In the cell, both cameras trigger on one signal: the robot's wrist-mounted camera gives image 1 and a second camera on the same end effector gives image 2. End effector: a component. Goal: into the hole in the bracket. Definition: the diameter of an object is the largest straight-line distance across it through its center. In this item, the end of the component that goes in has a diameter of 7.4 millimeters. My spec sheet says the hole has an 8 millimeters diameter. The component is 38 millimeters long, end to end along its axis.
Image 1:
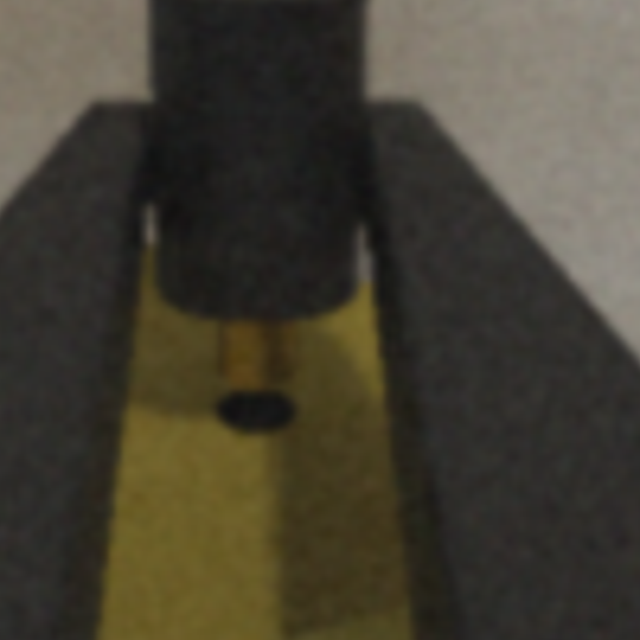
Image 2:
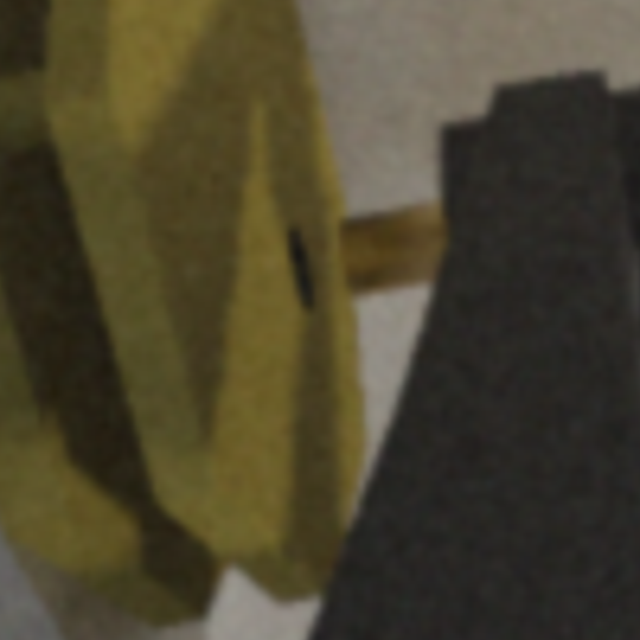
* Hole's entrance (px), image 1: (256, 410)
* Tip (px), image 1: (257, 368)
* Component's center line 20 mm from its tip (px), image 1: (257, 169)
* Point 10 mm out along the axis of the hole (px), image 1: (256, 315)
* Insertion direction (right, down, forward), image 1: [0.00, 0.93, 0.37]
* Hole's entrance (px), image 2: (301, 269)
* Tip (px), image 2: (348, 258)
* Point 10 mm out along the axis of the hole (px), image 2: (409, 247)
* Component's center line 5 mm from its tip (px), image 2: (402, 248)
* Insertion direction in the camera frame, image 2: [-0.98, 0.20, 0.02]
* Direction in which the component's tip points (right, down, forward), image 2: [-0.98, 0.20, 0.02]
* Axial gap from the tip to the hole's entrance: 4.3 mm
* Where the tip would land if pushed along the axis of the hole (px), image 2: (301, 268)
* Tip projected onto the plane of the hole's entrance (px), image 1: (257, 409)
